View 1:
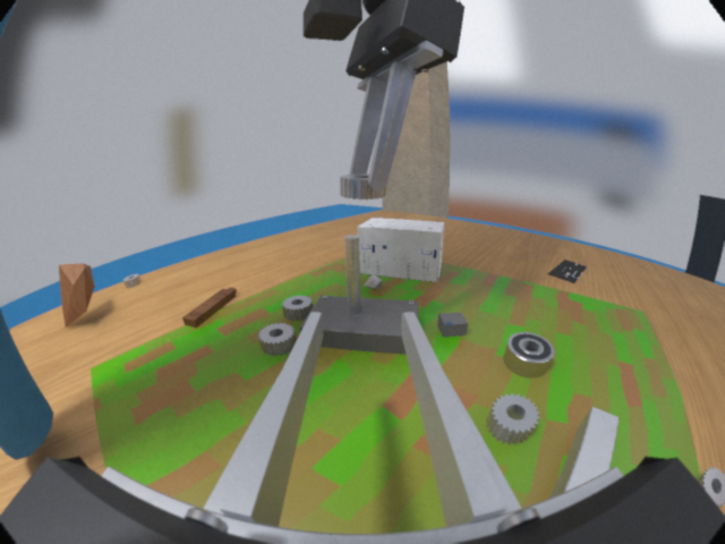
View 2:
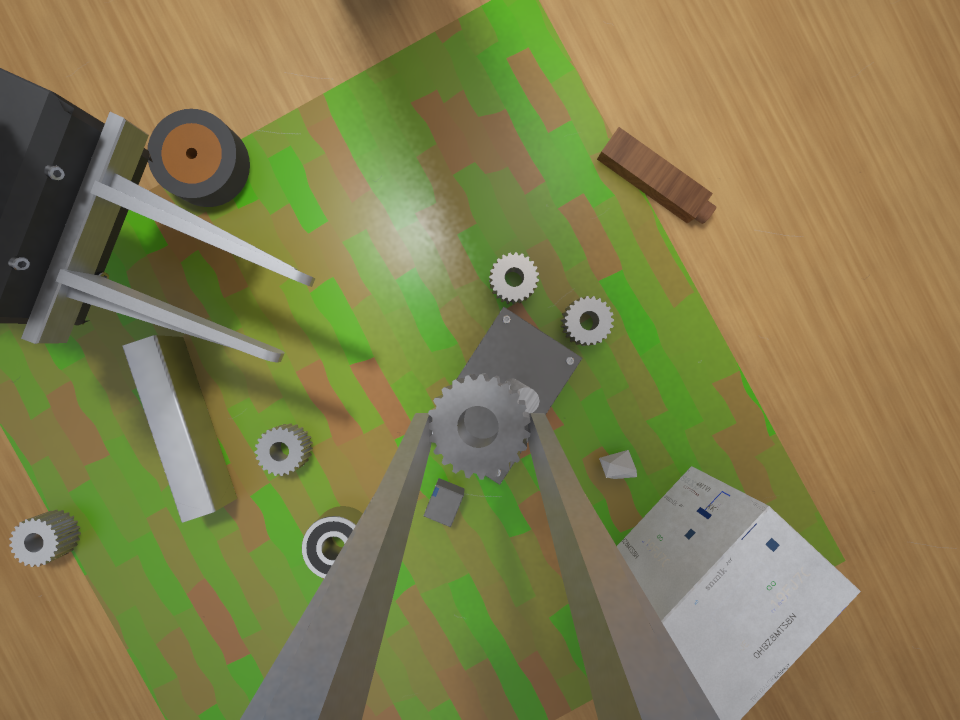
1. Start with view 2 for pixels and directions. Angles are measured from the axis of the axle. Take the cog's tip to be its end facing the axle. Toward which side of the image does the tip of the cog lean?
Right
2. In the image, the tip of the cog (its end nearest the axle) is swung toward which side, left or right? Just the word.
right
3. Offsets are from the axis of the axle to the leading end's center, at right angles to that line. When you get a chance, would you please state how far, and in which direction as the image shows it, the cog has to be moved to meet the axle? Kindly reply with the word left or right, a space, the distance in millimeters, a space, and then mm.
right 17.3 mm
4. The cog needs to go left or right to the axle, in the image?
Right
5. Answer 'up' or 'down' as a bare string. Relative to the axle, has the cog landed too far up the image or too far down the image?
down
